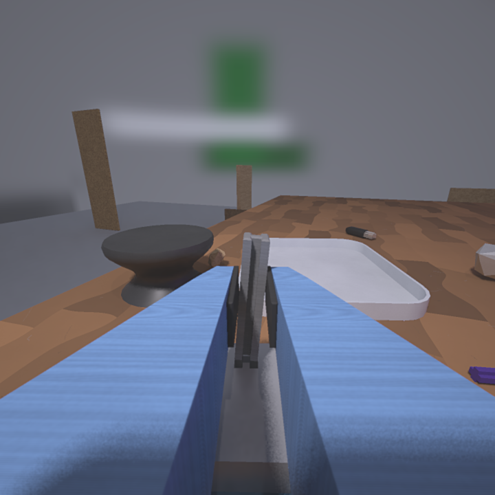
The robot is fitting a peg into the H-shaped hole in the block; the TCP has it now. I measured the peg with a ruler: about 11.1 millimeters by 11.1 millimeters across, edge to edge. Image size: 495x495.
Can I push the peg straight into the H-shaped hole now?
Not yet. Tilt the peg's back end 4.4° left, pivoting on its leading end. Move the peg 0.8 mm to the near side. Then push it straight in.
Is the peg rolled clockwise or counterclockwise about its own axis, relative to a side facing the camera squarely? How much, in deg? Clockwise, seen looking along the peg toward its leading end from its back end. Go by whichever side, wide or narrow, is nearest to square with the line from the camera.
2.2° counterclockwise
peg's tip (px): [246, 353]
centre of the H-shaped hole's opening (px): [246, 359]
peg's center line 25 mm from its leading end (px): [250, 309]
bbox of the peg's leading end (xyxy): [235, 346, 255, 361]
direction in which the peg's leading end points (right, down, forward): [-0.08, 0.95, 0.29]
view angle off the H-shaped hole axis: 46.6°
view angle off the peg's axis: 49.1°
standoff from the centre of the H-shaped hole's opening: 2.9 mm
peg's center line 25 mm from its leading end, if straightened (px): [246, 310]
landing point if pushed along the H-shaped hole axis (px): [246, 357]
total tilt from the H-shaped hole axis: 4.5°
